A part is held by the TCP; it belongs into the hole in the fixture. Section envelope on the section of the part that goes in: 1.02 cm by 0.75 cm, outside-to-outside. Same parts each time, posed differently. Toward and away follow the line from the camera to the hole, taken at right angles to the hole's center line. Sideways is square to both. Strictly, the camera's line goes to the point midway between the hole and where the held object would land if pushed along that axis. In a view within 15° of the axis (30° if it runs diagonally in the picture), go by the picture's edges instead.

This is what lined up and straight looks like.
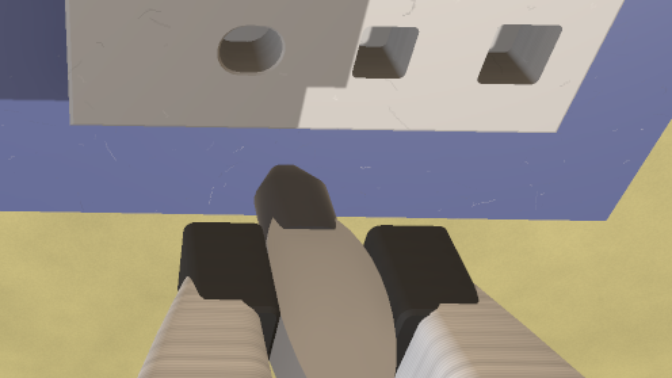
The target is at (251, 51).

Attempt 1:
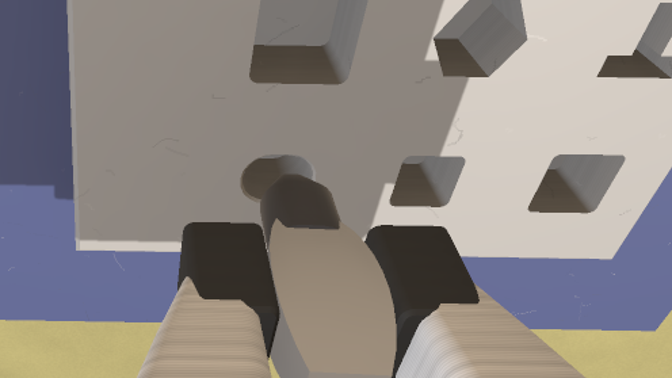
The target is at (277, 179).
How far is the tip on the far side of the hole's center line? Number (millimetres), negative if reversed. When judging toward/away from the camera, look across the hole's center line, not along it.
-7
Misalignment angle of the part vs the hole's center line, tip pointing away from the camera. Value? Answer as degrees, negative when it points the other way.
5
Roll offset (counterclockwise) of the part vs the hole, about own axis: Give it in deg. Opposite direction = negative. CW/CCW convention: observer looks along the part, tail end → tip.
0

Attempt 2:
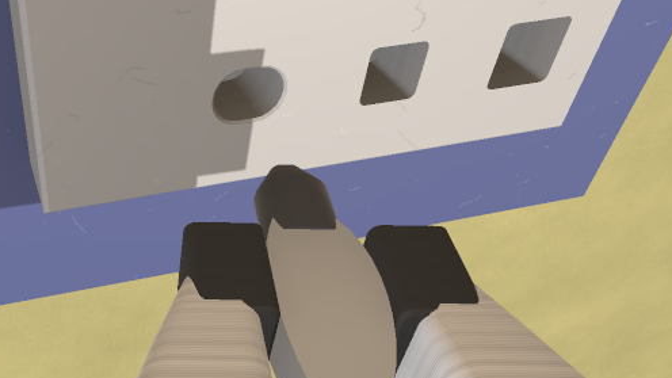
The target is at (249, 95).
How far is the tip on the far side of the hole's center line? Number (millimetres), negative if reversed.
3
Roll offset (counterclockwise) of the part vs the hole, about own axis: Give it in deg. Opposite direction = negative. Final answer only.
-2

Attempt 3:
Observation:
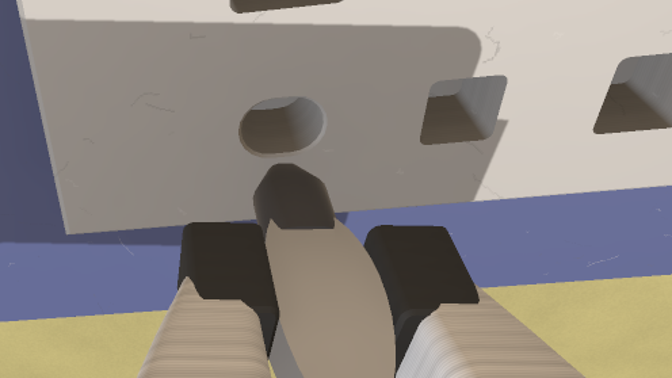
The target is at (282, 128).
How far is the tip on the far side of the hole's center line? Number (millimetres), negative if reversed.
5
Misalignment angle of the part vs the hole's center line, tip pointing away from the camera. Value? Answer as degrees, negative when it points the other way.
-2
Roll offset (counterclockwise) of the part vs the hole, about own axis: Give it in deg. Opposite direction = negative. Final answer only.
-5

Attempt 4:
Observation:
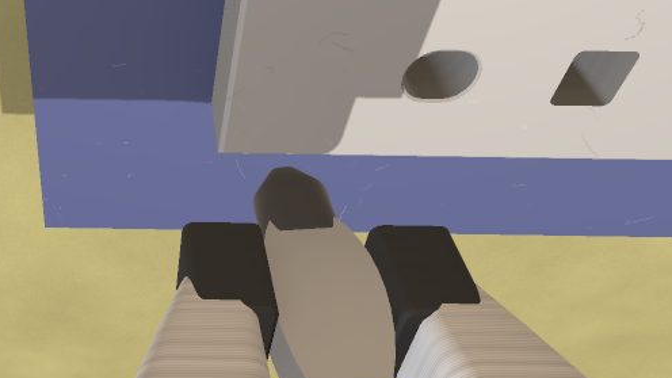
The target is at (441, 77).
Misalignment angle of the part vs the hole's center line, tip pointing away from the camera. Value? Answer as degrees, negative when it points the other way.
5
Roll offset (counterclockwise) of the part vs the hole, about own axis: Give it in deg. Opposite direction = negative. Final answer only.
6

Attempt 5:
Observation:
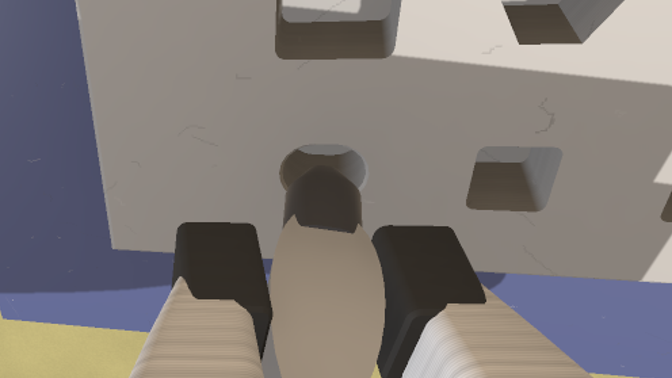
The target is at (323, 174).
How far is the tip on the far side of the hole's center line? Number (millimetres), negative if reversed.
0
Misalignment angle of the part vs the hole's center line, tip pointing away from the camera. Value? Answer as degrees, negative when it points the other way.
-4
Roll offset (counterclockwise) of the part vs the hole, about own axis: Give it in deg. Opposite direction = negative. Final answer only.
-8

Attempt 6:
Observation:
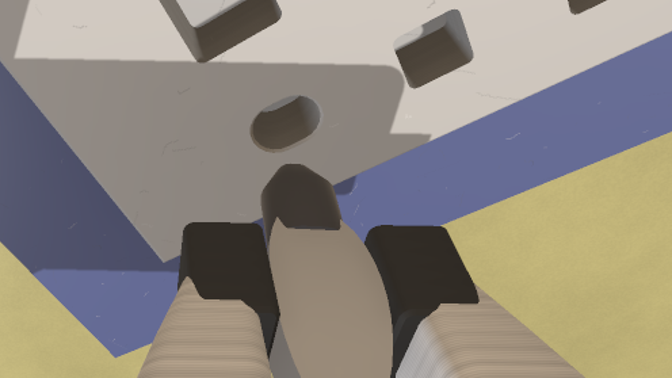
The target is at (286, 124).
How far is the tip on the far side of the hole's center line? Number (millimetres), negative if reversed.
-5
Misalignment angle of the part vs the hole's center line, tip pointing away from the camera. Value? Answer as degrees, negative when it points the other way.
0
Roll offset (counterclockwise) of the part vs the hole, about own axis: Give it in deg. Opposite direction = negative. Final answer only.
-34

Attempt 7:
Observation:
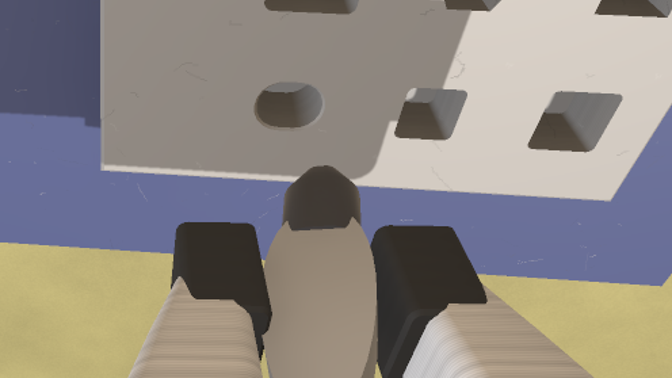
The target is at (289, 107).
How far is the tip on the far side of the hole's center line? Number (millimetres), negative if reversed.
-5
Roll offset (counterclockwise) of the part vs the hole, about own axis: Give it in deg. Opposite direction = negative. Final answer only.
15
